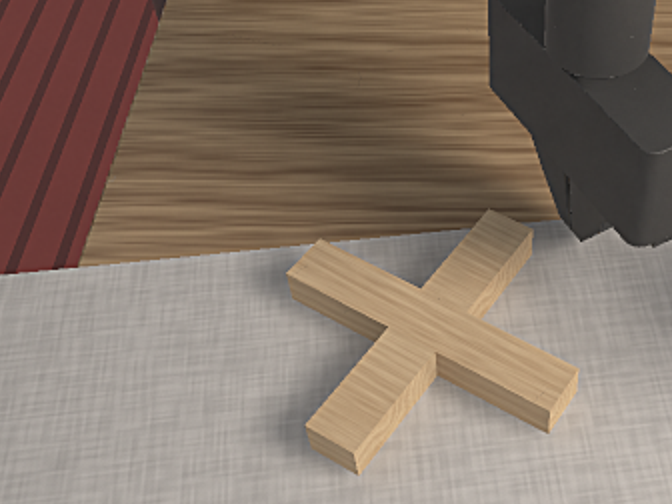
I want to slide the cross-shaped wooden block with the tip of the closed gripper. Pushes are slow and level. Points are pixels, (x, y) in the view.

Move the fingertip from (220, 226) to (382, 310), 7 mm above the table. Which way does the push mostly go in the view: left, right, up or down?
right

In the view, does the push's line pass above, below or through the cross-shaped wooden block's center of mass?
Through it

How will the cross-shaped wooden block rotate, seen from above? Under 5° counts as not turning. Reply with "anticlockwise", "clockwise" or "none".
none
